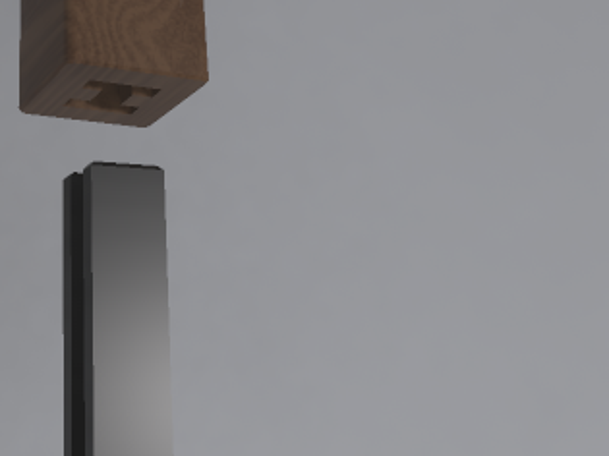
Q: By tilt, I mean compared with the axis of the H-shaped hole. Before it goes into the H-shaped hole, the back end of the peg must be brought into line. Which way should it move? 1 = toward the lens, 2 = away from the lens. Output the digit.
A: 1

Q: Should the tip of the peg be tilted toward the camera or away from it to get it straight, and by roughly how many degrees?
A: Away from the camera, 5°

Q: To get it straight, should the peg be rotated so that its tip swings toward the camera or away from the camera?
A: Away from the camera
